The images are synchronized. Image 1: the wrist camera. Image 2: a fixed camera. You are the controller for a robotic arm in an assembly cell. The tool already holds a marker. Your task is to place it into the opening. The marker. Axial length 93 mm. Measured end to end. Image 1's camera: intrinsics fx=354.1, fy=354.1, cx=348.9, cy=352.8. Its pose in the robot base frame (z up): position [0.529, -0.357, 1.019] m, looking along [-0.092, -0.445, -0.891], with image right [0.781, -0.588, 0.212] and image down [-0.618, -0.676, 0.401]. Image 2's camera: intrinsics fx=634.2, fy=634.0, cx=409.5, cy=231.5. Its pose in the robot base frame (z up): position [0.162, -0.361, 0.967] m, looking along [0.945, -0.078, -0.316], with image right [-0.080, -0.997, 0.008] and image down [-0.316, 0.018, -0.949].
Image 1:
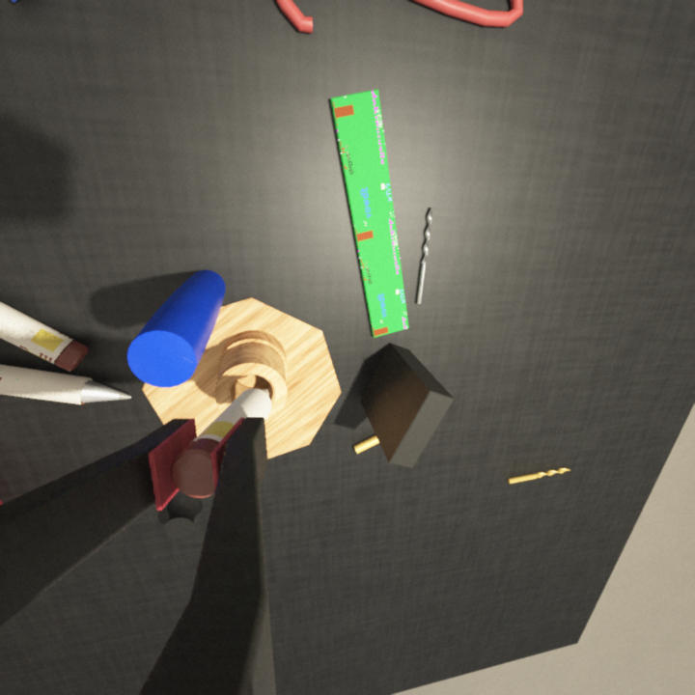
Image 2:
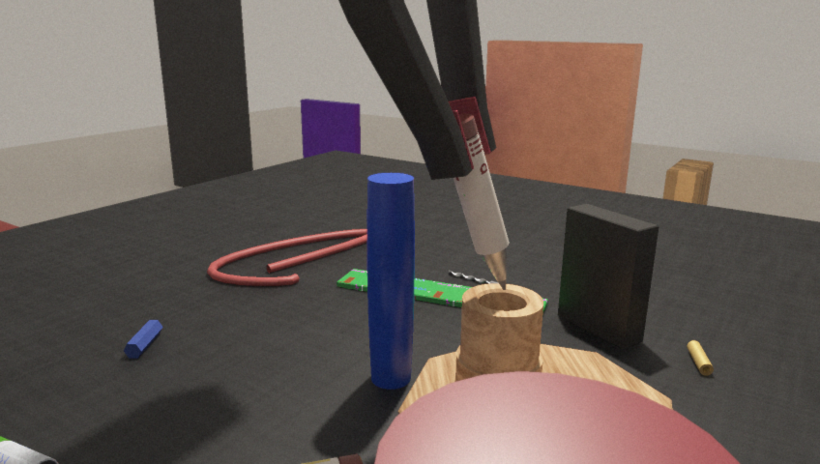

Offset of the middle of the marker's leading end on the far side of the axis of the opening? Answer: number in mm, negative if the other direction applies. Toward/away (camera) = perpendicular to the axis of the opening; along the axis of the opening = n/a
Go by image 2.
+9.3
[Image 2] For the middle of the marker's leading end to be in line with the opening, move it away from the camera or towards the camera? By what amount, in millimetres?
Towards, 9.3 mm
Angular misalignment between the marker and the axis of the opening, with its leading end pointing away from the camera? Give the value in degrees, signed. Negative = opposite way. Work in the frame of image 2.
+7
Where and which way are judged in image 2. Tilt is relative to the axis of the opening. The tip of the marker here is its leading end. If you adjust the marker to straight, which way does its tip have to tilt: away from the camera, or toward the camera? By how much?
Toward the camera, 7 degrees
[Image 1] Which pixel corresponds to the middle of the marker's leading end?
(266, 389)
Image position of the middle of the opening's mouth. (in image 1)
(251, 394)
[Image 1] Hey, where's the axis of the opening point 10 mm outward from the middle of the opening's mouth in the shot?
(251, 403)
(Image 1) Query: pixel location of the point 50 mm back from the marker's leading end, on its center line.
(238, 423)
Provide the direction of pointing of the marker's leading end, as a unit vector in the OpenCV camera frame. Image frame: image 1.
[0.02, -0.20, 0.98]
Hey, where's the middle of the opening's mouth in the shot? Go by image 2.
(502, 299)
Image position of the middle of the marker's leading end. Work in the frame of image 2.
(504, 289)
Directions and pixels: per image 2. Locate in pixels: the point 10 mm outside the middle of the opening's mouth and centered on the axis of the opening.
(503, 281)
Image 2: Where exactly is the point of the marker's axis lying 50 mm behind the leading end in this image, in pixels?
(479, 202)
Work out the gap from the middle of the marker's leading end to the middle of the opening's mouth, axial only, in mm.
1.6 mm
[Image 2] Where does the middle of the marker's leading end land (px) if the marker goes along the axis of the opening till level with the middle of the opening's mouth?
(504, 292)
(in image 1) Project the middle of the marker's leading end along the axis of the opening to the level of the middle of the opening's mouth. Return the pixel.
(266, 388)
